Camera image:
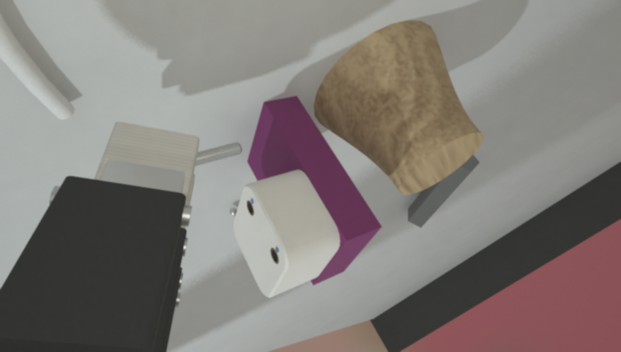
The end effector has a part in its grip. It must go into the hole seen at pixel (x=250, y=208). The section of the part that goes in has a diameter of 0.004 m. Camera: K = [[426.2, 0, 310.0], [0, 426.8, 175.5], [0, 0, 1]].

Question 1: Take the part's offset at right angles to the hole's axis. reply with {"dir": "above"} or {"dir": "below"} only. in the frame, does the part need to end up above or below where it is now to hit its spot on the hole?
{"dir": "below"}
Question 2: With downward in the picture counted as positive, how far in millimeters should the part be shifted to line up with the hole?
+21 mm
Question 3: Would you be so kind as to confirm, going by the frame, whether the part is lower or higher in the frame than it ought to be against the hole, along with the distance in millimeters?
Higher, 21 mm
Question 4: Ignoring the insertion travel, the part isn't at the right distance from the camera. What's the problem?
It's too close to the camera.
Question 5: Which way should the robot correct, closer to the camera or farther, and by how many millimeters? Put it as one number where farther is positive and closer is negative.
+25 mm
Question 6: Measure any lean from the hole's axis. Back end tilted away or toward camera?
away
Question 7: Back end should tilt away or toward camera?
toward
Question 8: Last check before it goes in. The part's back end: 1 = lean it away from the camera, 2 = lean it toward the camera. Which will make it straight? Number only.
2
